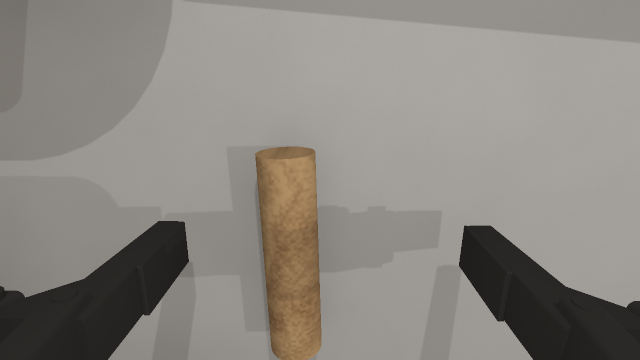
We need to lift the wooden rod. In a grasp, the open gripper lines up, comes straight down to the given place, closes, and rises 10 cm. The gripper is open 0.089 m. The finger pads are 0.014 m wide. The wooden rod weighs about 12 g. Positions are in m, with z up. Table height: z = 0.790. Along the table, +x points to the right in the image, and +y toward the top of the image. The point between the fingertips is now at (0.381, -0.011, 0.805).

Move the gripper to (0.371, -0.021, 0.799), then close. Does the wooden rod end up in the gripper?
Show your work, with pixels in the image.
Open fingertips: (166, 260) and (422, 264)
Their height above the table: 0.009 m
Way in: clear.
The fingers overlap it by 0.010 m from their tips.
Width at the pads: 0.018 m
Once gripped, the pads press on it about 5° from head-on.
Weight: about 12 g
Center of mass: (291, 255), 0.003 m horizontally from the middle of where it's gripped
The pads can hold that.
Answer: Yes.

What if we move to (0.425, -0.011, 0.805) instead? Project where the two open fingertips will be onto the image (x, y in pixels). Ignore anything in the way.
(322, 242) and (598, 246)

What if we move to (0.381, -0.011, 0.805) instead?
(187, 241) and (461, 245)

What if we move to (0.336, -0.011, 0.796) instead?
(68, 229) and (321, 233)

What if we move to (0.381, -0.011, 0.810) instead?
(181, 248) and (466, 253)

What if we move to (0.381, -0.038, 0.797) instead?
(203, 298) and (444, 303)
